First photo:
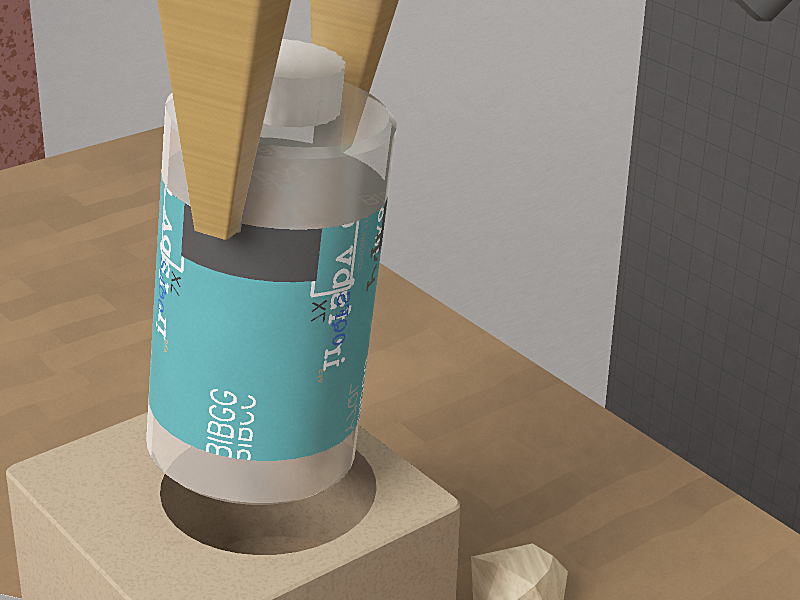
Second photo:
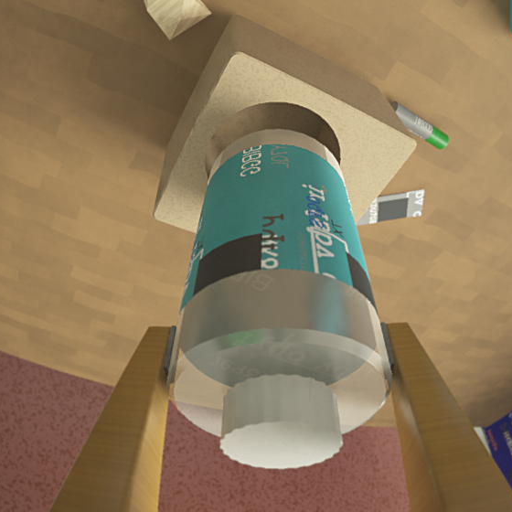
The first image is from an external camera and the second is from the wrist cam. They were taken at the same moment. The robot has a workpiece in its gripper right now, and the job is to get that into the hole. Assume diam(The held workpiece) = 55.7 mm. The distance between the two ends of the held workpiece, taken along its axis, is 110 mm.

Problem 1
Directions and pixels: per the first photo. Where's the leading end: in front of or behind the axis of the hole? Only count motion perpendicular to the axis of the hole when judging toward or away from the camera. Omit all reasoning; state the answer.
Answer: behind

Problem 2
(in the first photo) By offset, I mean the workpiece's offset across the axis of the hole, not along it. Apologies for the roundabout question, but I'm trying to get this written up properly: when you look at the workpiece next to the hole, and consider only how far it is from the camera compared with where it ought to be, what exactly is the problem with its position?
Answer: It's too far from the camera

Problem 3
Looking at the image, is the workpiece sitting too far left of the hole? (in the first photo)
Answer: Yes

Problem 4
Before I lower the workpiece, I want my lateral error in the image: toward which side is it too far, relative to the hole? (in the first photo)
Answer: The left.

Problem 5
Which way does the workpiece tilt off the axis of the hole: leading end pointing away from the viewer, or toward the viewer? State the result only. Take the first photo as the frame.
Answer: toward

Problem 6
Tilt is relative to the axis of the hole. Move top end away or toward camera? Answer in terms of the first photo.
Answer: toward

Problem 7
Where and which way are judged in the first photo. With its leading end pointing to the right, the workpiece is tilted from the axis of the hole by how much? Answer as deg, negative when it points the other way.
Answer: -6

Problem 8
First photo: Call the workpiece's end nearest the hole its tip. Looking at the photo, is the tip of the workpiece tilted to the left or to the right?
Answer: To the left.
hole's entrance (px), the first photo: (268, 486)
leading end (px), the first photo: (250, 449)
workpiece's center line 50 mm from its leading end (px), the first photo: (266, 283)
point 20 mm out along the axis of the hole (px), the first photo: (267, 425)
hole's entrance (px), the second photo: (273, 163)
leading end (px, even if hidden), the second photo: (276, 188)
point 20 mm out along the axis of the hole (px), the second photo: (278, 192)
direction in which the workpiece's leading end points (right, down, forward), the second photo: [-0.05, -0.53, 0.85]
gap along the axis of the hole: 10.8 mm
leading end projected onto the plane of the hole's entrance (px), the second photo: (273, 173)
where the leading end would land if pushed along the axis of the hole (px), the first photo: (252, 481)
